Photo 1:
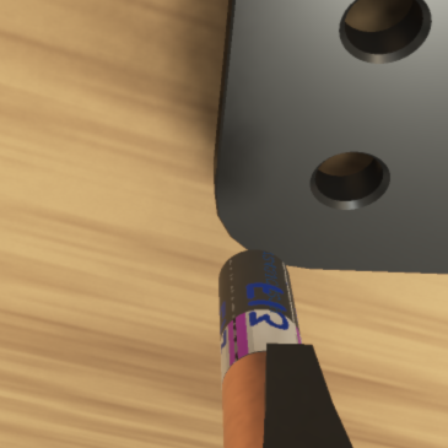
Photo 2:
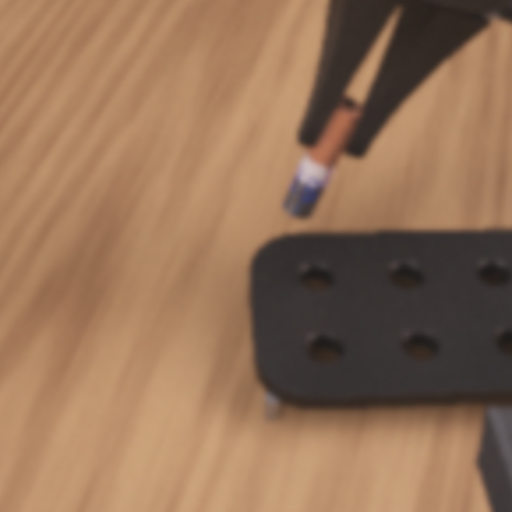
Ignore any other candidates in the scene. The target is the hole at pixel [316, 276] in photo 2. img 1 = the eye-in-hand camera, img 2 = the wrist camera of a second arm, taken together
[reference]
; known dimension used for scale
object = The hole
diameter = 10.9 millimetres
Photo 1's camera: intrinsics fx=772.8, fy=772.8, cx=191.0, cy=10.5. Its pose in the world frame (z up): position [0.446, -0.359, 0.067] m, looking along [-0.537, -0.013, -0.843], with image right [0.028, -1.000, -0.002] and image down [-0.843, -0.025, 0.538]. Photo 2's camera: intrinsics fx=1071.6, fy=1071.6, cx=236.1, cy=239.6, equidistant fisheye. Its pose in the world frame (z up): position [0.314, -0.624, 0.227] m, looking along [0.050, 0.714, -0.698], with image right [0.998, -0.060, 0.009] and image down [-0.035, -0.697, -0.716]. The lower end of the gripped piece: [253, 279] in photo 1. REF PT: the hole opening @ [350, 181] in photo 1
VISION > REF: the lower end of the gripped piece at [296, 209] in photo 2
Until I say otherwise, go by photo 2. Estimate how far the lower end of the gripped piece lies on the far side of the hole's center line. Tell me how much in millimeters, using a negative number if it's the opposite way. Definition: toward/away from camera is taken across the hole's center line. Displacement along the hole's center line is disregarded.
+14.9

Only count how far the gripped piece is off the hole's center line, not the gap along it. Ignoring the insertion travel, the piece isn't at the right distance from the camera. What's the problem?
It's too far from the camera.
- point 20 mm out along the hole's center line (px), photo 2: [320, 232]
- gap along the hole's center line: 15.0 mm

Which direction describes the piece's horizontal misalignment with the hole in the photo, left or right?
Left

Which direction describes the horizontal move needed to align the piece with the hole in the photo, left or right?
Right
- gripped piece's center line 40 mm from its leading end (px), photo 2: [343, 114]
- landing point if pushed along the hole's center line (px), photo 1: [247, 203]

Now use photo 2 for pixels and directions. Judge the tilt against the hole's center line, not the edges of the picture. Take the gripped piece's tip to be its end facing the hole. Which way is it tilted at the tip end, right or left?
left
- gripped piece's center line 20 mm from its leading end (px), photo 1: [264, 375]
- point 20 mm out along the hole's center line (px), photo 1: [374, 286]
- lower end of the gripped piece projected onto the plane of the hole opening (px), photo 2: [294, 242]

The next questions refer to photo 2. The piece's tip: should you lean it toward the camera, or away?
away

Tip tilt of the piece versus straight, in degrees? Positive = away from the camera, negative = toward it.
-4°

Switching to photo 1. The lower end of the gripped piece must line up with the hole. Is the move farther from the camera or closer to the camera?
closer
